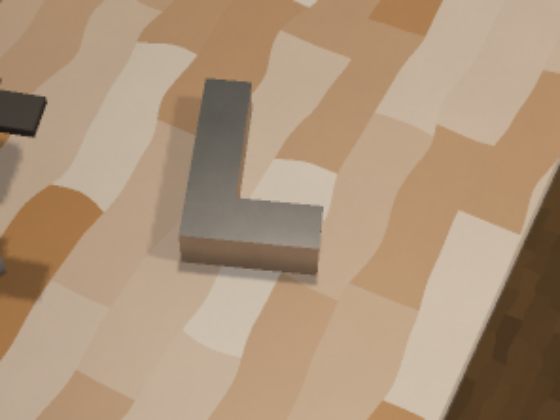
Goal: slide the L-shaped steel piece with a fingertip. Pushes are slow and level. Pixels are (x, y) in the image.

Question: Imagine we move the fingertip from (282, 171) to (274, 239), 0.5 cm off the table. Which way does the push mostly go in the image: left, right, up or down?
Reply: down

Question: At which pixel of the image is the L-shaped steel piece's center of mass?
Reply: (235, 190)

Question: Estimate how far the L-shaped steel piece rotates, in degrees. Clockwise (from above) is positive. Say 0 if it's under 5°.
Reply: 10
